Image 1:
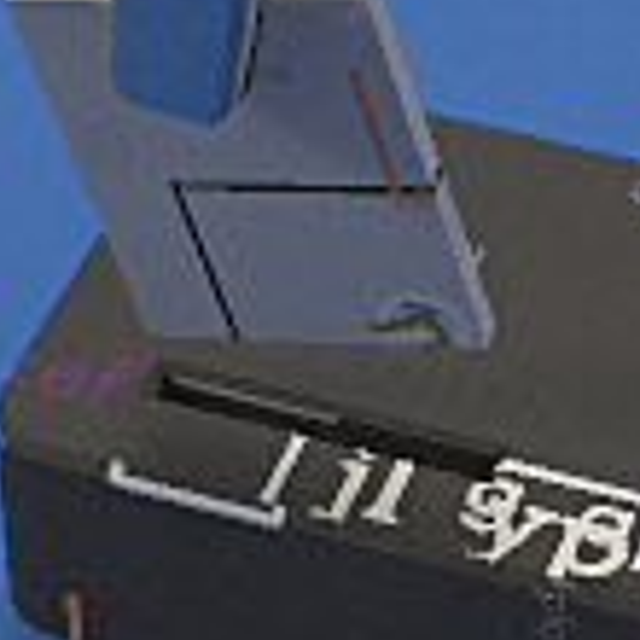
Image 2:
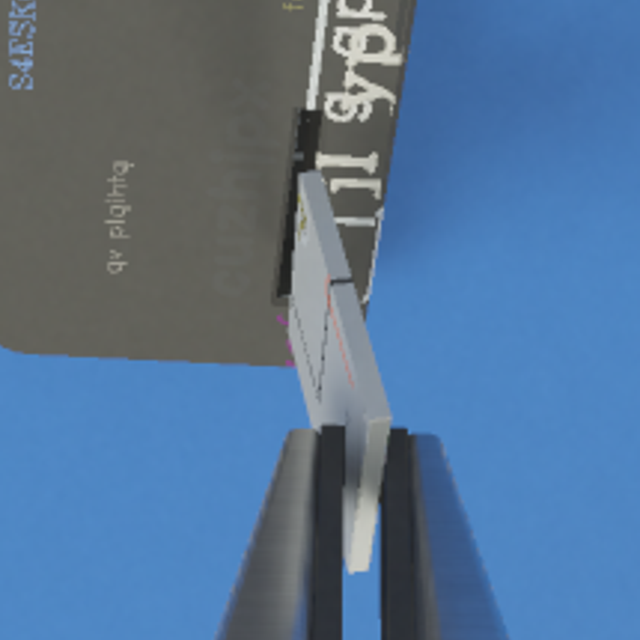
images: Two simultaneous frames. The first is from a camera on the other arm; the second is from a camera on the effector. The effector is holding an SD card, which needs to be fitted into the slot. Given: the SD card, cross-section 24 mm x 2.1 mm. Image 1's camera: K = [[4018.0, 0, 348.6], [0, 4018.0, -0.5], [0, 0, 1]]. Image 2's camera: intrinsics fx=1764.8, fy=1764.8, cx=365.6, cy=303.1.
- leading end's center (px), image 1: (320, 331)
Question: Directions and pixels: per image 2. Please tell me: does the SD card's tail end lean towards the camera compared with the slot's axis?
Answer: no
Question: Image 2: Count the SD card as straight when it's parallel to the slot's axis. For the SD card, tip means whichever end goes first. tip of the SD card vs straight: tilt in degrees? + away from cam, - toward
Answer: -13°
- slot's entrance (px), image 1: (323, 420)
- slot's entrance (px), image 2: (299, 210)
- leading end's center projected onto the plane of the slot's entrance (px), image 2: (298, 211)
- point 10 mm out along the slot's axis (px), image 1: (321, 310)
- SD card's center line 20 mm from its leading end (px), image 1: (239, 123)
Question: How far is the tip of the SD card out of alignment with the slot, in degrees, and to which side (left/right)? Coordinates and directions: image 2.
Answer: 7 degrees, left
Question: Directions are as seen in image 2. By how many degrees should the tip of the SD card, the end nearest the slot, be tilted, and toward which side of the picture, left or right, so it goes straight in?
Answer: 7° to the right
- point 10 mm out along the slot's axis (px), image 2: (304, 263)
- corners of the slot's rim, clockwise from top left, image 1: (163, 366), (501, 451), (489, 476), (149, 389)
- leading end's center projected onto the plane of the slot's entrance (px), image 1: (322, 419)
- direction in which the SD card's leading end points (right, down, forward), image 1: [0.25, 0.71, 0.66]
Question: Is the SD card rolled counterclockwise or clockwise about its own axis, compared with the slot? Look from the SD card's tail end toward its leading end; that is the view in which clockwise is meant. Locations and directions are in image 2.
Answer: counterclockwise
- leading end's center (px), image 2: (303, 253)
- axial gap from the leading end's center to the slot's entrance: 8 mm
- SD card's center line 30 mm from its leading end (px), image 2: (364, 483)
